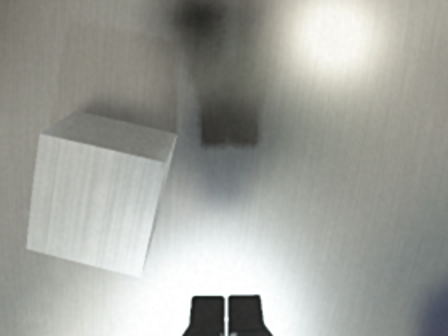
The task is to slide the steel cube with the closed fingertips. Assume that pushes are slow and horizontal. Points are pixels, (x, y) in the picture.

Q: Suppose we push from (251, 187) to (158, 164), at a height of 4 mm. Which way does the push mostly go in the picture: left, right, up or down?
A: left

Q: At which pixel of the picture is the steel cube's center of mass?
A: (104, 187)

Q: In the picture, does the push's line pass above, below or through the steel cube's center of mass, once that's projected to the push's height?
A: Above it

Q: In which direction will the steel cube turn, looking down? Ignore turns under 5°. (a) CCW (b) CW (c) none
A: a
